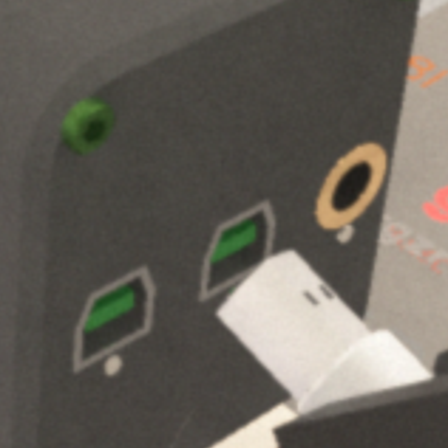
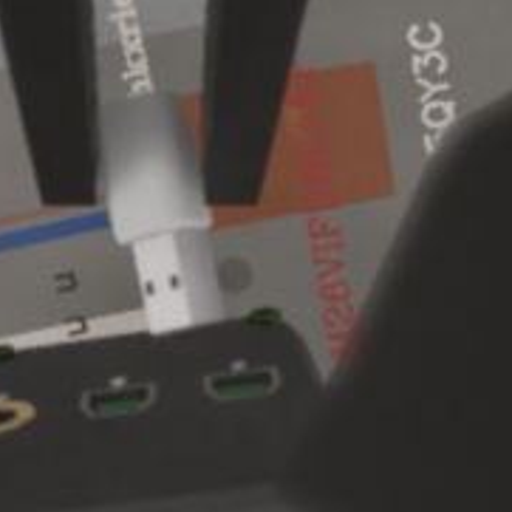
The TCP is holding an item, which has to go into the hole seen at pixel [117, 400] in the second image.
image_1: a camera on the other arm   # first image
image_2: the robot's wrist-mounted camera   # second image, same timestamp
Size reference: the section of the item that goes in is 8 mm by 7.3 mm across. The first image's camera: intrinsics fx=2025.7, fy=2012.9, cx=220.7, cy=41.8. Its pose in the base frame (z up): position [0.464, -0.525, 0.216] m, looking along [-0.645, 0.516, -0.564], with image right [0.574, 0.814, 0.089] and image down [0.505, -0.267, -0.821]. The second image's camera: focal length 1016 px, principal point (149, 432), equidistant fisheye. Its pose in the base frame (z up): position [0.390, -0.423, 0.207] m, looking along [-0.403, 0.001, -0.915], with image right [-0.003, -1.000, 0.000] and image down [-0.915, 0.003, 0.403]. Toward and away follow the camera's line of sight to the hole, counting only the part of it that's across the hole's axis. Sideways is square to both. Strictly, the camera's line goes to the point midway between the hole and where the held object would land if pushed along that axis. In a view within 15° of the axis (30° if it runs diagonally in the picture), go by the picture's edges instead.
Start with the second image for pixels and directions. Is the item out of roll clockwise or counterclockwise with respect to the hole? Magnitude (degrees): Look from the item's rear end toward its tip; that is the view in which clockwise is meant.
Clockwise, 26 degrees
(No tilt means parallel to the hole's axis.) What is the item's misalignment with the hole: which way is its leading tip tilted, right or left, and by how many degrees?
Right, 3 degrees
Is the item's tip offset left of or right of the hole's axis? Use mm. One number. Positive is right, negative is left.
+10.2
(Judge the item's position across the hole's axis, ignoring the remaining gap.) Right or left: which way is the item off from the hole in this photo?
It's off to the right.
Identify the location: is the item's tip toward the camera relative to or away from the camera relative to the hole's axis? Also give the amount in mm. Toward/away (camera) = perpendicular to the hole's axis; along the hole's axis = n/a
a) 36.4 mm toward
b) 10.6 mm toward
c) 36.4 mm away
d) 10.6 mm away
b
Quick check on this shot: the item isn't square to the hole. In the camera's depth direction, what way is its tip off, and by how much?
Toward the camera, 19°
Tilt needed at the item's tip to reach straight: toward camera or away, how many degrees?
Away, 19°
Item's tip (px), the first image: (256, 278)
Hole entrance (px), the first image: (238, 248)
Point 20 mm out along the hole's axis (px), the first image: (374, 350)
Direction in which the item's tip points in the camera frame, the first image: [-0.67, -0.68, 0.30]
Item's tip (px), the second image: (185, 328)
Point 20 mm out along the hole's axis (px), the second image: (94, 262)
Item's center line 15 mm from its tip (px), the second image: (160, 212)
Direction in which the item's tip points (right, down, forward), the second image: [0.21, 0.98, 0.07]
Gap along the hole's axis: 12.4 mm
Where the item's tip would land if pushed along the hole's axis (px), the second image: (197, 418)
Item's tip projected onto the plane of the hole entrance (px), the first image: (171, 214)
